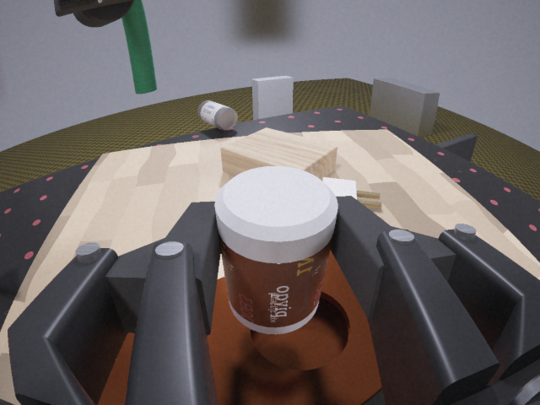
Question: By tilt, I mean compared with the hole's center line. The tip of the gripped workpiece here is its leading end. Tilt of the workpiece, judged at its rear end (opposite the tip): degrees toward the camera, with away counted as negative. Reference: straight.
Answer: 2°
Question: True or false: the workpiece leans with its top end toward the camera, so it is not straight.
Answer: True
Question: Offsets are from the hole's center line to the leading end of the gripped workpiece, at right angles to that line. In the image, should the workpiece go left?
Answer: No
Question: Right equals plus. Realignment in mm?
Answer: 9.4 mm
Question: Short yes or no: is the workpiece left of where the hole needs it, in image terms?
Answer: Yes
